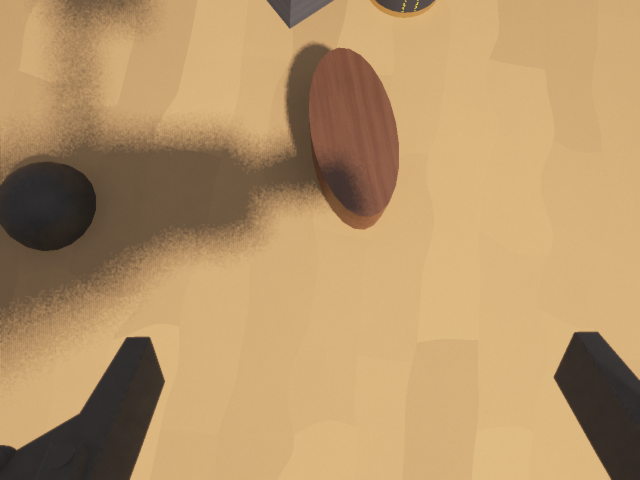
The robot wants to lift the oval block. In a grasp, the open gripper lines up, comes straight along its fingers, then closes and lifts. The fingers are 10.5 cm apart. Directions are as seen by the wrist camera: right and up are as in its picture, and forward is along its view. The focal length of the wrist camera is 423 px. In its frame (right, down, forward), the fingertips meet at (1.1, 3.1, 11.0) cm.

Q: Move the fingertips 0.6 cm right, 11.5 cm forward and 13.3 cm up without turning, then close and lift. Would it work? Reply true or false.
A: false

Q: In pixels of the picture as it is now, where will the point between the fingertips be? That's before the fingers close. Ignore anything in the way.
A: (350, 46)

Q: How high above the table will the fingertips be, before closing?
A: 5.5 cm
